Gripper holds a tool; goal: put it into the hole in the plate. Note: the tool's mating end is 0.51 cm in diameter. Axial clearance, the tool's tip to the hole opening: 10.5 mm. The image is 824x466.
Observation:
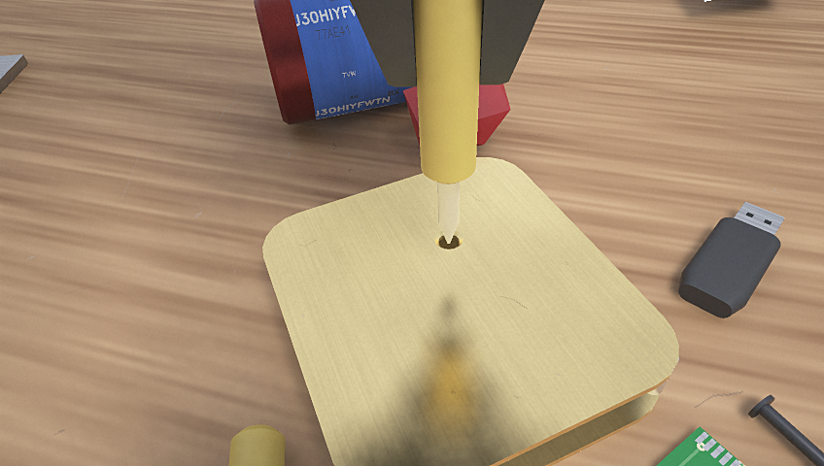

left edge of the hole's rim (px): [438, 239]
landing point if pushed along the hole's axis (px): [448, 269]
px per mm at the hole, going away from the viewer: 2.5
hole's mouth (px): [448, 239]
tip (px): [448, 242]
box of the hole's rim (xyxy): [438, 231, 459, 246]
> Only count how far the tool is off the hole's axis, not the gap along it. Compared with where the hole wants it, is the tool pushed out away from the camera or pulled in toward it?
Pulled in
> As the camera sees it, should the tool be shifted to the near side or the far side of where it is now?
the far side
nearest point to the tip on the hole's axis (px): [448, 211]
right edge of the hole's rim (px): [459, 239]
